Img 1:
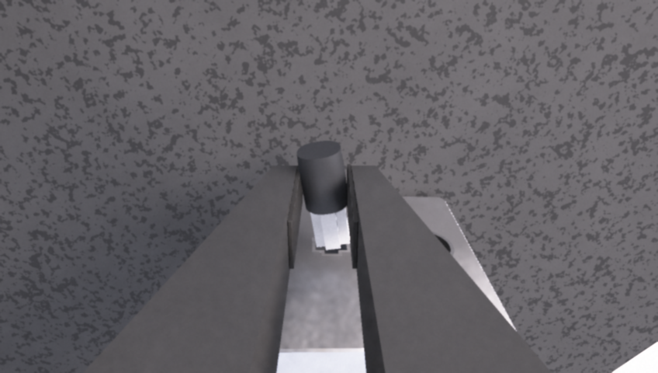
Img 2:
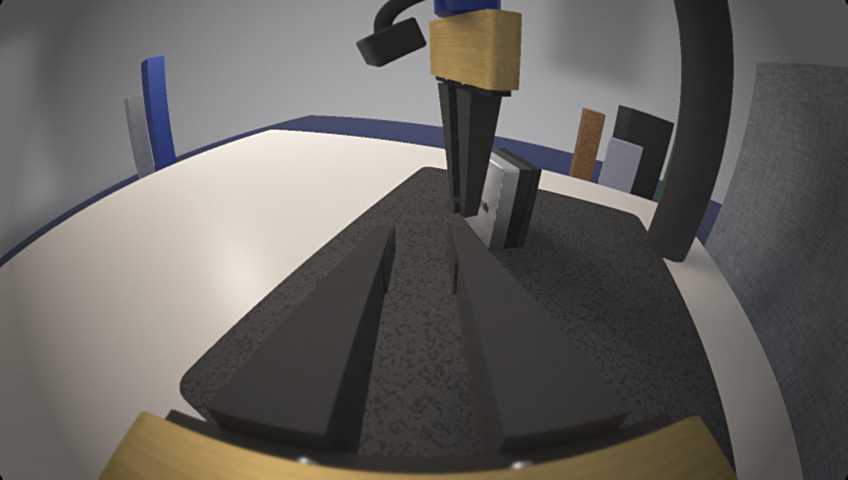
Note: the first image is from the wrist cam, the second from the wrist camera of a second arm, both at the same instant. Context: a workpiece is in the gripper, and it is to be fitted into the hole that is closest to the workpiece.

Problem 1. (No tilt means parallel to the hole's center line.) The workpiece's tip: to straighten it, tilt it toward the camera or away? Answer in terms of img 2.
Toward, by 9°.

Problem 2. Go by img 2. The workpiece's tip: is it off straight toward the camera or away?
Away, by 9°.

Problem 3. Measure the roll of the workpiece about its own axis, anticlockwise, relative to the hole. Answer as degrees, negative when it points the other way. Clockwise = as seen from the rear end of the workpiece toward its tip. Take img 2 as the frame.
-3

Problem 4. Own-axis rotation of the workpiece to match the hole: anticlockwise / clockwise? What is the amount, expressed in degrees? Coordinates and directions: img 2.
3 deg anticlockwise

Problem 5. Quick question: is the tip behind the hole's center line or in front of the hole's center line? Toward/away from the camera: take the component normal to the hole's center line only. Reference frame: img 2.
In front

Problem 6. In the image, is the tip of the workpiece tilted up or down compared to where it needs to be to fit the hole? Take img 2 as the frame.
up

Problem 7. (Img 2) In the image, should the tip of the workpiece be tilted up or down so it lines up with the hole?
down
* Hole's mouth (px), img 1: [330, 244]
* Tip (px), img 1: [333, 240]
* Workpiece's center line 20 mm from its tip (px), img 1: [325, 191]
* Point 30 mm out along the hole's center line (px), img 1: [335, 173]
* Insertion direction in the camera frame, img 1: [-0.05, 0.88, 0.48]
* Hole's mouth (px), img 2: [485, 207]
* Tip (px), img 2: [480, 201]
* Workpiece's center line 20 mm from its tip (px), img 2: [463, 204]
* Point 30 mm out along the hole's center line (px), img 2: [459, 209]
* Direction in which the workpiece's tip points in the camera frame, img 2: [0.90, -0.19, 0.40]
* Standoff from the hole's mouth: 7.6 mm
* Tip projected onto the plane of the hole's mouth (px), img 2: [486, 201]
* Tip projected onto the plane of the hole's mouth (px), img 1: [332, 257]
